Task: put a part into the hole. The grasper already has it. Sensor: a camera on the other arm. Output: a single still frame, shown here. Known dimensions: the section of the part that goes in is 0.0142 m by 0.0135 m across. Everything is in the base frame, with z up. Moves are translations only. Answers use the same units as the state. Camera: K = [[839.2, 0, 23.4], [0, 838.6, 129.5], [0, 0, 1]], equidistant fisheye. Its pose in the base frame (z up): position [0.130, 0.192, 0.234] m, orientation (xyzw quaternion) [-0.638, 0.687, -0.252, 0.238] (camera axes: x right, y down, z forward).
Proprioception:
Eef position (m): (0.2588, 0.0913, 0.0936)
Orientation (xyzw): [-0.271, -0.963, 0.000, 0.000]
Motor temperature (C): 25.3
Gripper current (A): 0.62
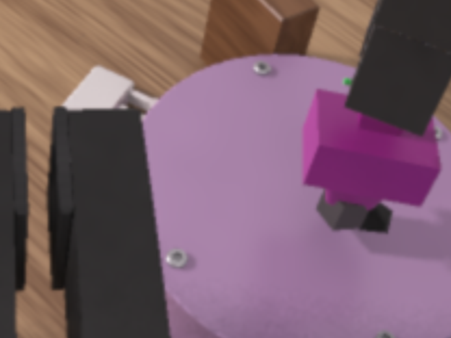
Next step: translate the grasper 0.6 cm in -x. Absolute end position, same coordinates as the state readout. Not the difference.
(0.2528, 0.0913, 0.0936)
